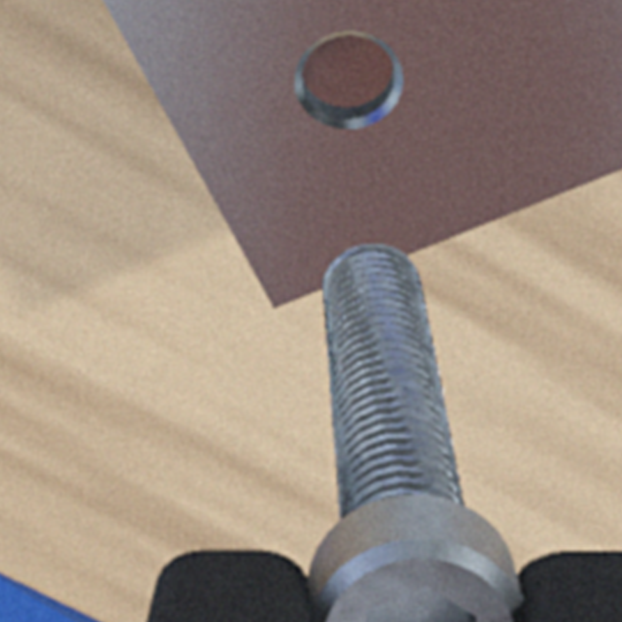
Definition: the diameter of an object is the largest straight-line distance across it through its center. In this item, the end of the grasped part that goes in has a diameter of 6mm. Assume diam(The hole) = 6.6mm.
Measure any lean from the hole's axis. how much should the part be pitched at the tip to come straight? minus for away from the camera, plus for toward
+7°
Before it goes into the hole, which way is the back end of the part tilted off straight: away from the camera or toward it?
The back end is tilted 7° toward the camera.
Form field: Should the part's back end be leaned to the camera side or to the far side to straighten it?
The back end should be leaned 7° to the far side.
